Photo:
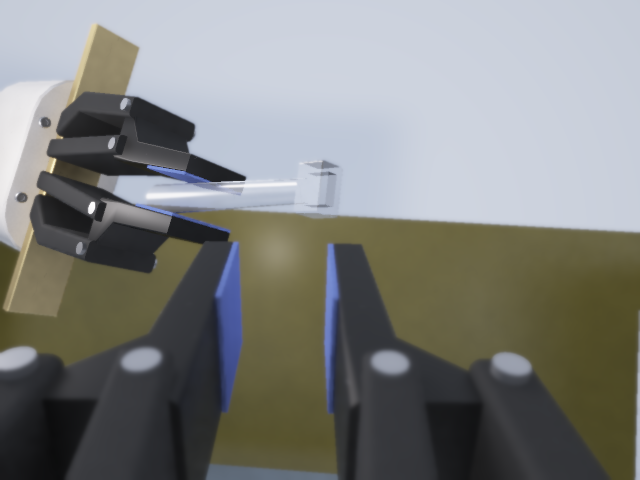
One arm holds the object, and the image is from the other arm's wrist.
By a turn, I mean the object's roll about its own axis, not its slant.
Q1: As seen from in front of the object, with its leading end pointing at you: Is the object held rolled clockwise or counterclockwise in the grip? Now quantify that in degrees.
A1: 4.1 deg counterclockwise
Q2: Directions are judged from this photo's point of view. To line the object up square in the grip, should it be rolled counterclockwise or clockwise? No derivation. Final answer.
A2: clockwise
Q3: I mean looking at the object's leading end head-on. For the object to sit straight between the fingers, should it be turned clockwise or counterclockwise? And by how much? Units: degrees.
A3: 4.1 deg clockwise
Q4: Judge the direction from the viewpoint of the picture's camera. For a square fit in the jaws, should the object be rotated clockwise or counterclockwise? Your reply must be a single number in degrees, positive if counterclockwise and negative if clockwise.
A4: -4.1
